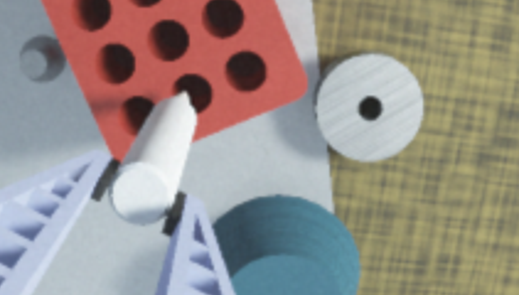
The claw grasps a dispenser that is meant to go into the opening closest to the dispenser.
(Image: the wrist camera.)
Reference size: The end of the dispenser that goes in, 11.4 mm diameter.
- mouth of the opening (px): [191, 94]
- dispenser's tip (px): [183, 95]
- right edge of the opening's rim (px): [212, 94]
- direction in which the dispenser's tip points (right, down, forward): [0.00, -0.25, 0.97]
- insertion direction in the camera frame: [0.00, -0.25, 0.97]
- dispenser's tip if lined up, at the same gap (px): [190, 98]
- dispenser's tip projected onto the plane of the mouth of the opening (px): [185, 91]
